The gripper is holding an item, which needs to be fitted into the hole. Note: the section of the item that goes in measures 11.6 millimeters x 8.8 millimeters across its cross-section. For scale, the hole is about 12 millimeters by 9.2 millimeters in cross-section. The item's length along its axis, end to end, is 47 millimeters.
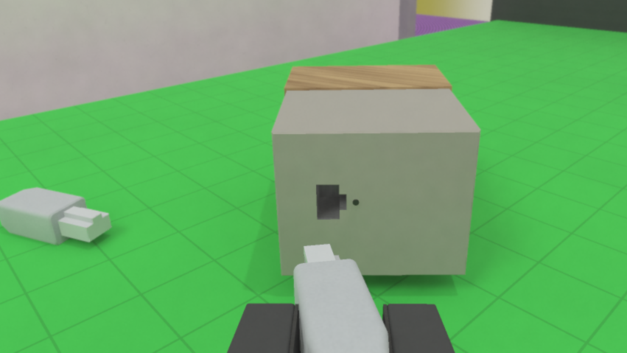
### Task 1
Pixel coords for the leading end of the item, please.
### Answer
(317, 265)
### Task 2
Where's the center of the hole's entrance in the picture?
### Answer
(327, 202)
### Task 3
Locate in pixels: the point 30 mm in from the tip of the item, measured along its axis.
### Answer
(337, 335)
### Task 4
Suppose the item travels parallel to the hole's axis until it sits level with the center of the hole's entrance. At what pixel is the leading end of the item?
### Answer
(321, 210)
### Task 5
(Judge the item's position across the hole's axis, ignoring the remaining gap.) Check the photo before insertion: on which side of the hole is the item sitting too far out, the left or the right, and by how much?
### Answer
The left, 1.9 mm
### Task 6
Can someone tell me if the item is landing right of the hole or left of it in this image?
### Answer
It's landing left of it.
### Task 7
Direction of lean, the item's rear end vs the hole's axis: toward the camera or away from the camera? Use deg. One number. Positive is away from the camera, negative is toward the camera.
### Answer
-9
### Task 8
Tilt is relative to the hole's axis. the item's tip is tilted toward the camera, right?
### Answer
no
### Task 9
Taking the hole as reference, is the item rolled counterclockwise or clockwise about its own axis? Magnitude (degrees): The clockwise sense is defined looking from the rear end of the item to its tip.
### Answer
0°
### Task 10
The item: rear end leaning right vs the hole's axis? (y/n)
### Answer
Yes
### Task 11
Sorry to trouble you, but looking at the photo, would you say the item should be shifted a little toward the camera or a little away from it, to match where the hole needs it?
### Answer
toward
